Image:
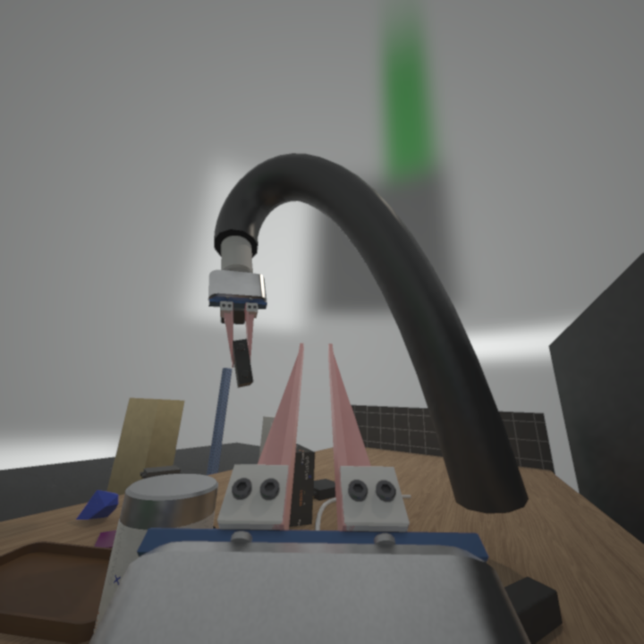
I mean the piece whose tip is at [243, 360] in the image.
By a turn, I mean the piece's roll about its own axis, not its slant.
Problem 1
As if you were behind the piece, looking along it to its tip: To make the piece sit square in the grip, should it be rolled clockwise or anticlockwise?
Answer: anticlockwise
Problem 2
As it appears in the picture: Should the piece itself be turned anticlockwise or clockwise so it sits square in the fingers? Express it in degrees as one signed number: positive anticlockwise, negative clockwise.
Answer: -8
